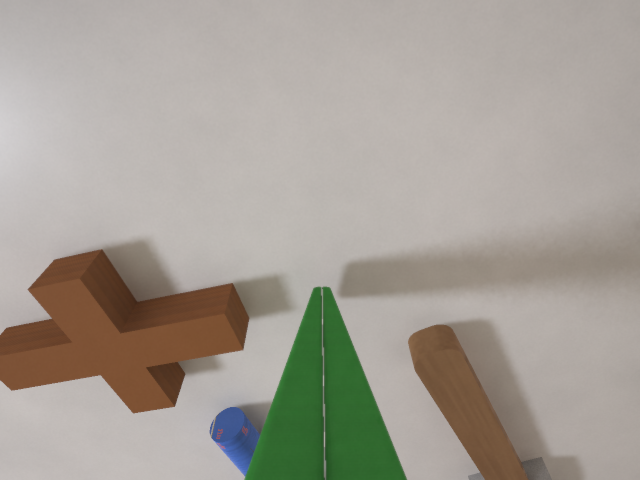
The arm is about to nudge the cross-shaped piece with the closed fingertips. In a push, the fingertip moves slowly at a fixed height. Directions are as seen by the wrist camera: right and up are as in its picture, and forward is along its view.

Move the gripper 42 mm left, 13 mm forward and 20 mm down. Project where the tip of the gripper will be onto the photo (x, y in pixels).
[205, 347]

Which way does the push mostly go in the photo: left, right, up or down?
left

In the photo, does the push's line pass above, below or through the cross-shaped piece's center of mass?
Below it

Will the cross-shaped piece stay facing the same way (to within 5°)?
No.
